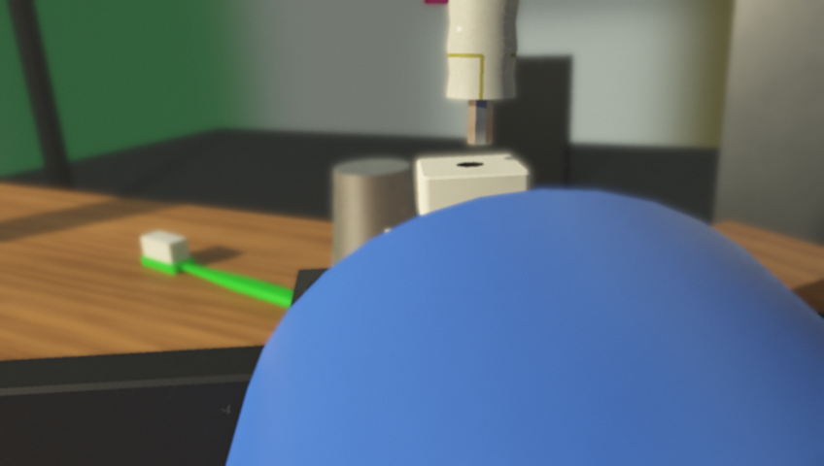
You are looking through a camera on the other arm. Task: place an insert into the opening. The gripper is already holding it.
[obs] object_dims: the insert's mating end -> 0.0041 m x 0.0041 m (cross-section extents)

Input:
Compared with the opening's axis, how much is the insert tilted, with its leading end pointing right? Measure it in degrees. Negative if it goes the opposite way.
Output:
-3
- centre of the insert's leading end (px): [479, 143]
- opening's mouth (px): [470, 164]
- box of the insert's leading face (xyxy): [466, 141, 492, 145]
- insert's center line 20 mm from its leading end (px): [483, 14]
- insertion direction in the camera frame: [0.04, 0.96, 0.29]
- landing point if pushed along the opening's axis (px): [479, 163]
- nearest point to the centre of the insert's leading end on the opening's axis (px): [469, 144]
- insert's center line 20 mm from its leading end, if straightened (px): [477, 14]
